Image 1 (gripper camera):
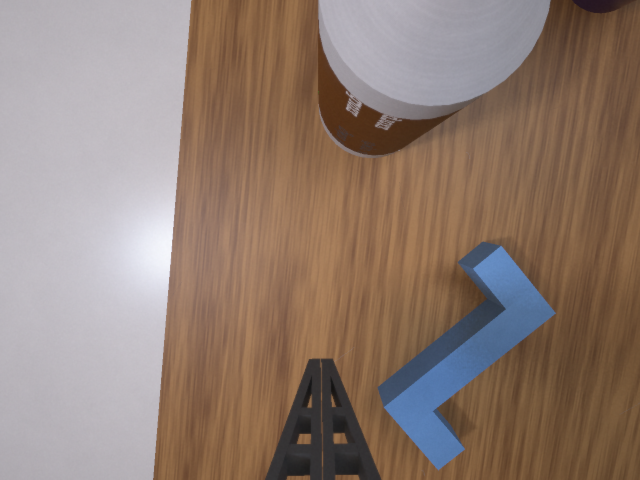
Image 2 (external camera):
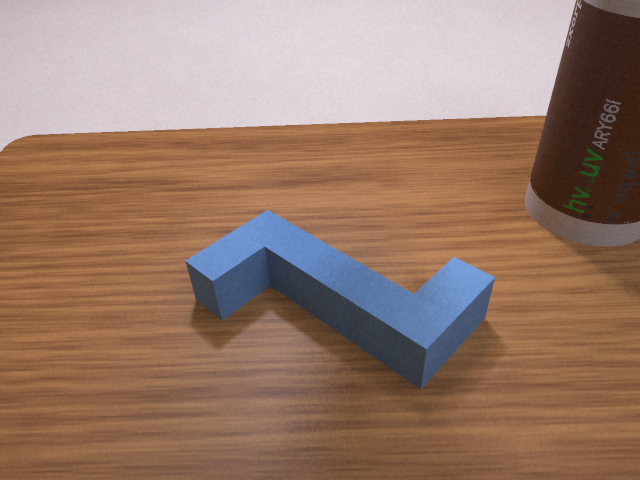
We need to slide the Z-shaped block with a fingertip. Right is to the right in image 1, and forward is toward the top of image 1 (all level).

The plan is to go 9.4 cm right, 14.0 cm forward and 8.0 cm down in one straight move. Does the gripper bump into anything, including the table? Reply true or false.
true
